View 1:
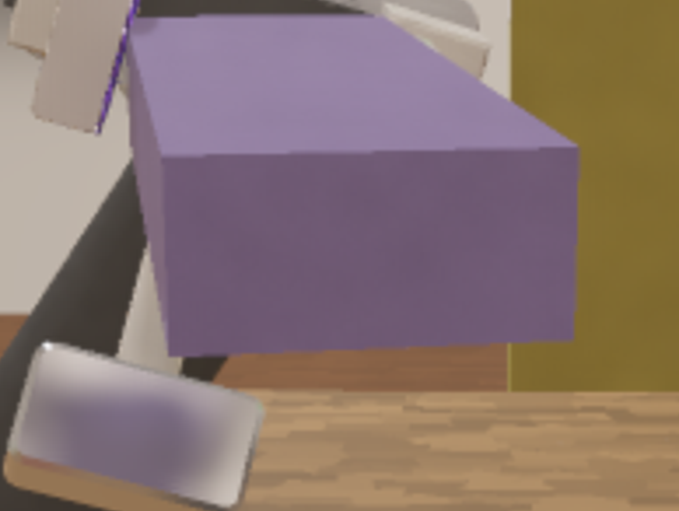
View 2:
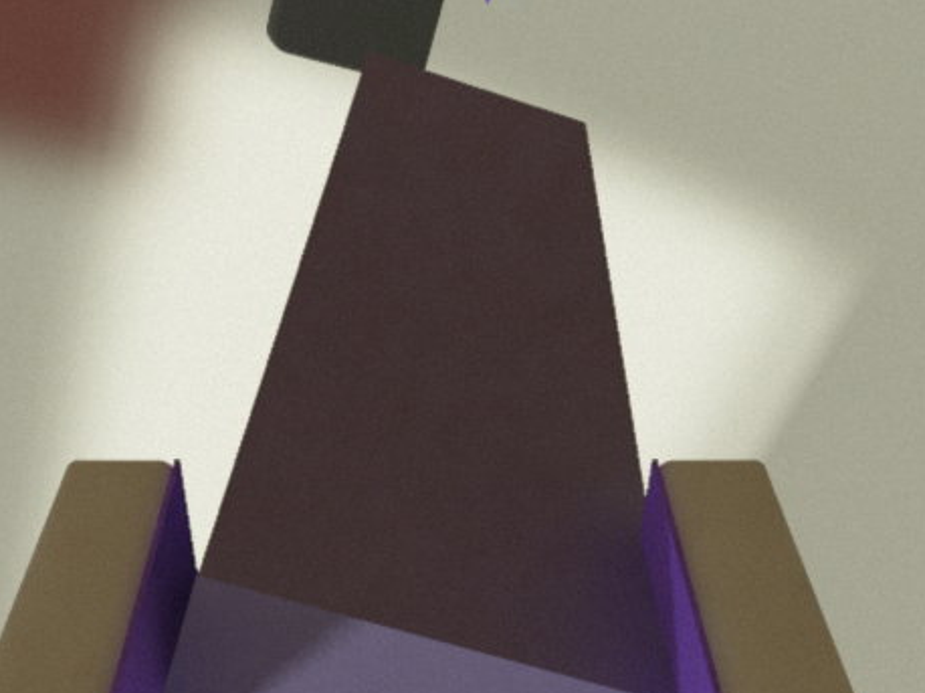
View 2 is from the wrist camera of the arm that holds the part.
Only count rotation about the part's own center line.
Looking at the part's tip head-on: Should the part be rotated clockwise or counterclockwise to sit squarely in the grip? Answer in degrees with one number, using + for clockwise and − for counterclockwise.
+17

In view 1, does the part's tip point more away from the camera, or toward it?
toward

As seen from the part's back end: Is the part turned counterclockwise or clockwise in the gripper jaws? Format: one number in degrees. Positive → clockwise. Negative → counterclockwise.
+17

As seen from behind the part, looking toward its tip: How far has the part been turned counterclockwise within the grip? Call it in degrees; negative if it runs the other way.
-17
